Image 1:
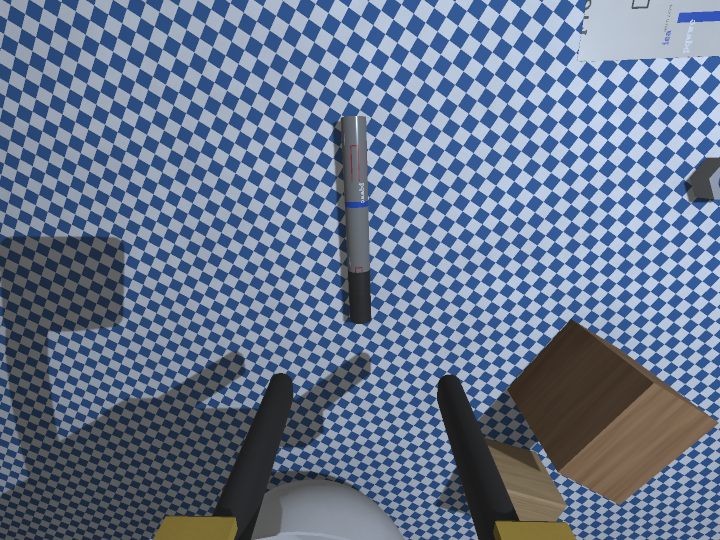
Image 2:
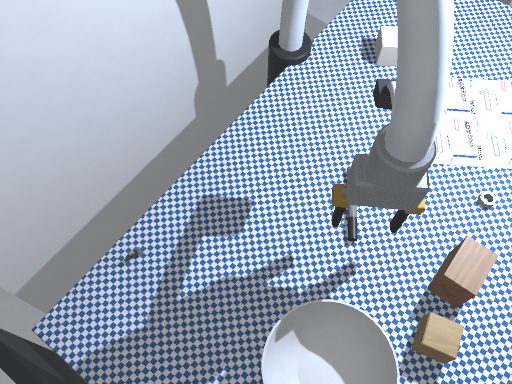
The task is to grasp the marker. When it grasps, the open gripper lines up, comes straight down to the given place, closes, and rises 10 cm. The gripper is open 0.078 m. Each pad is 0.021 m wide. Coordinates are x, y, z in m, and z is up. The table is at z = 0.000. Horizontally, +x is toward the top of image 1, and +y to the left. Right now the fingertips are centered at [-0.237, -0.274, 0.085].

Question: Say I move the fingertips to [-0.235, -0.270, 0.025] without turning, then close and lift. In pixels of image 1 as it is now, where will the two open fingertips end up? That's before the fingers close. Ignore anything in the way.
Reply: [304, 330] and [413, 331]

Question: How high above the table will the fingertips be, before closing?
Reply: 0.025 m

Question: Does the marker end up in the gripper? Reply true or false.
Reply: false

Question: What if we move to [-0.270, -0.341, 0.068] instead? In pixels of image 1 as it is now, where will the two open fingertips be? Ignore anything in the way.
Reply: [409, 415] and [535, 416]

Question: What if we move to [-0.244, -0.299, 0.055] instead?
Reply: [342, 367] and [466, 368]

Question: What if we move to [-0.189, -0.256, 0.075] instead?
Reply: [255, 299] and [404, 300]

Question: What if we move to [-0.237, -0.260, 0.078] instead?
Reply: [270, 379] and [408, 380]

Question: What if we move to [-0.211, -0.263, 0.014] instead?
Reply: [295, 293] and [403, 294]

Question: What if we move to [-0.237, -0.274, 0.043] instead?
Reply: [306, 347] and [424, 348]

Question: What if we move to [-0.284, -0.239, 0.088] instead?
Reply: [237, 458] and [371, 460]

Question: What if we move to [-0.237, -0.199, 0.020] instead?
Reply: [209, 329] and [315, 330]
